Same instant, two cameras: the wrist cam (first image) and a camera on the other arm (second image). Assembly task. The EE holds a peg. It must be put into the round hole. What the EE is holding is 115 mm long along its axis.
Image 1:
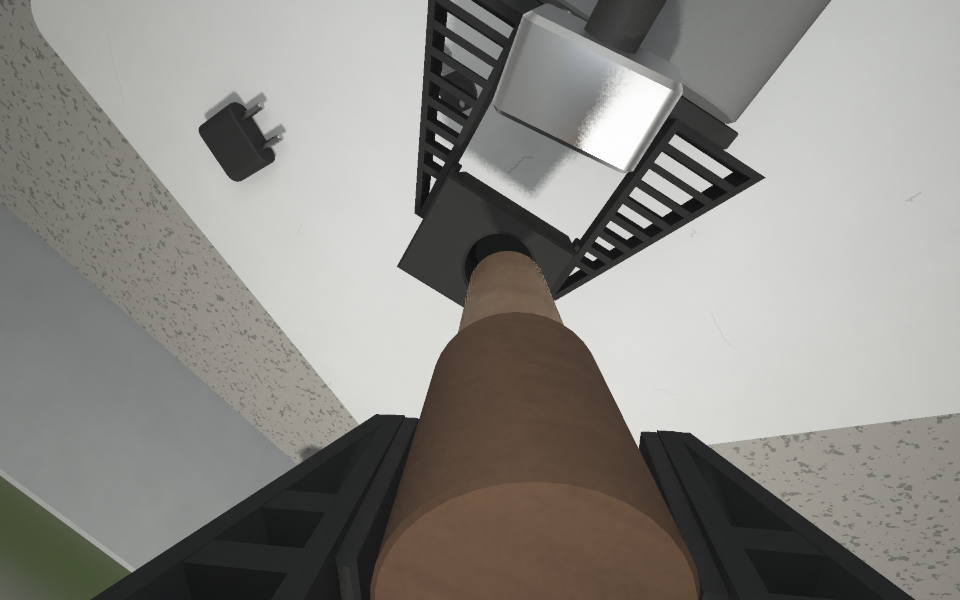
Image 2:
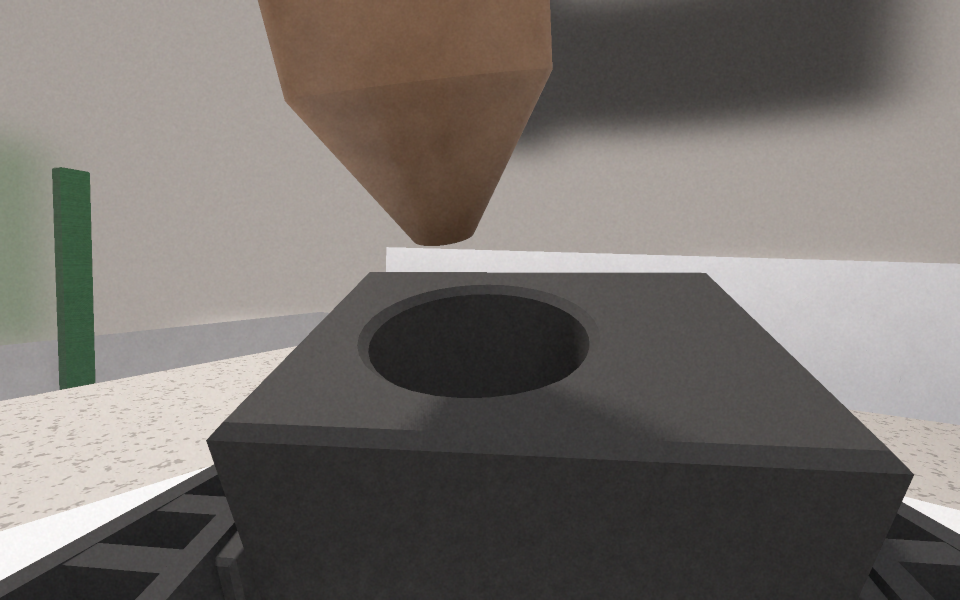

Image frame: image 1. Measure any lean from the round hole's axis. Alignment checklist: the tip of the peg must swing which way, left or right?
right
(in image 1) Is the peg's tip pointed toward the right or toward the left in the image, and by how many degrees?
Toward the left, 5°
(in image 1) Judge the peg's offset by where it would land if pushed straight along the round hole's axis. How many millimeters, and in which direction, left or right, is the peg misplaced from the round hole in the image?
3.3 mm, right
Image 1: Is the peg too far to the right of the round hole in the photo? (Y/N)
Y
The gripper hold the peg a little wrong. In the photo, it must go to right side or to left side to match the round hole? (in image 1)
Left side
